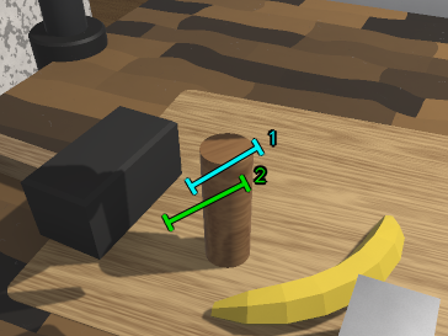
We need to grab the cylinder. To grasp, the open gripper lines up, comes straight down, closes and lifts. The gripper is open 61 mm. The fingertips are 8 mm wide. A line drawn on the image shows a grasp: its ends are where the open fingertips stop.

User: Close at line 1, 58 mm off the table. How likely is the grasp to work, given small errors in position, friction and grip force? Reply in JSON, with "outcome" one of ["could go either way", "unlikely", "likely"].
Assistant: {"outcome": "unlikely"}
